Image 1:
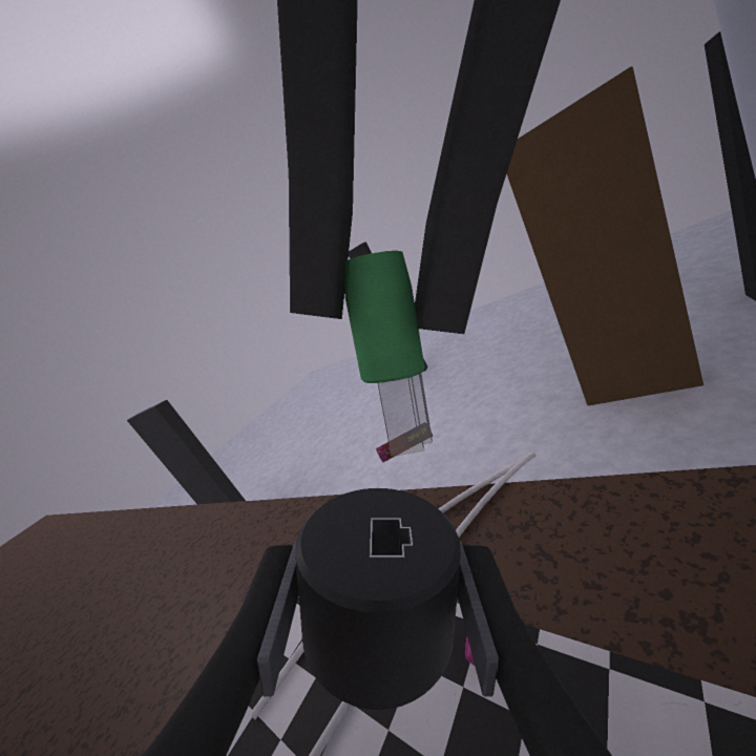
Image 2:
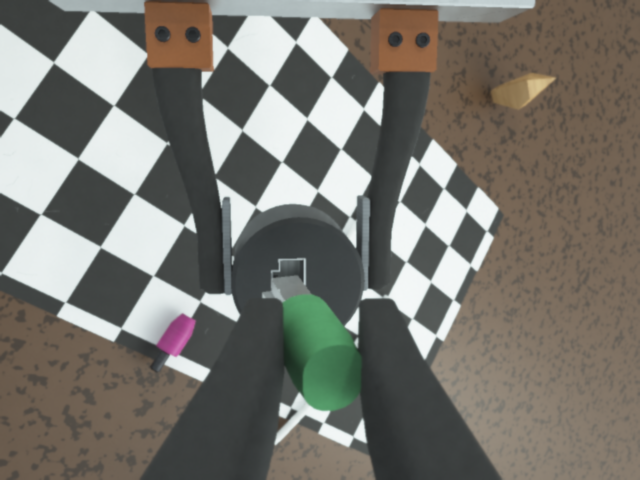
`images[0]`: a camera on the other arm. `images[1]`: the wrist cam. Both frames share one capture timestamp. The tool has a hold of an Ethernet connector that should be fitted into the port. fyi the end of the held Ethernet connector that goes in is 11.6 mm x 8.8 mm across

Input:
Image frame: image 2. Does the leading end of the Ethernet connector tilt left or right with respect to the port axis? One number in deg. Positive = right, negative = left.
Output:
-9
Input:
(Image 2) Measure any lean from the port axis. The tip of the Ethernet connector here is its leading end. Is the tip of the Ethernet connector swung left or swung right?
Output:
It's swung left.
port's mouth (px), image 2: (292, 279)
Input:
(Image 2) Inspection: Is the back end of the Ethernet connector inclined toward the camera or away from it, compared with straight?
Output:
The back end is inclined 7° away from the camera.
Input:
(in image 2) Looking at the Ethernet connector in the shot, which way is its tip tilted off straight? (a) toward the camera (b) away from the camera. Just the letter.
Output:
a
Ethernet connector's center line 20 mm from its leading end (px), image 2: (307, 335)
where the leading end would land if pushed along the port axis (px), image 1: (402, 545)
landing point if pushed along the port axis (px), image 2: (279, 270)
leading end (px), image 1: (405, 443)
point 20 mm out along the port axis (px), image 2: (297, 302)
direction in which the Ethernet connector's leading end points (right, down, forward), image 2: [-0.30, -0.30, 0.91]
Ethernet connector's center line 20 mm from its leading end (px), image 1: (388, 350)
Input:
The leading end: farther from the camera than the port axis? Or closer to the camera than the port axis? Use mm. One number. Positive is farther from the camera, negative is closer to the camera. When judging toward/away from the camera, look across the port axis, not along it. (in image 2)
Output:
-4
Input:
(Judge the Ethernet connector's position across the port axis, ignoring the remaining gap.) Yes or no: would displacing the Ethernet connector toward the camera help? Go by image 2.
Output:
No
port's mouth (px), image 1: (386, 536)
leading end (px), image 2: (284, 298)
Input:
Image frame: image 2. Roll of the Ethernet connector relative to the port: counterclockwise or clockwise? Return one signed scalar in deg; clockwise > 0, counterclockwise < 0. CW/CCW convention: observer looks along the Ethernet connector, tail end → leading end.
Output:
-2
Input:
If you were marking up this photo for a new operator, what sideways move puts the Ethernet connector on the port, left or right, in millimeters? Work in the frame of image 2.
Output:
Right, 3 mm
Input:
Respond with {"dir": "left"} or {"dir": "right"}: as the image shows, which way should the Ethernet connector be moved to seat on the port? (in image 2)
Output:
{"dir": "right"}
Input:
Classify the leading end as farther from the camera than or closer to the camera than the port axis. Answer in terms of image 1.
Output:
closer
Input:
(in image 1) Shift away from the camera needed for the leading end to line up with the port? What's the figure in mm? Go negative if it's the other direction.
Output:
3
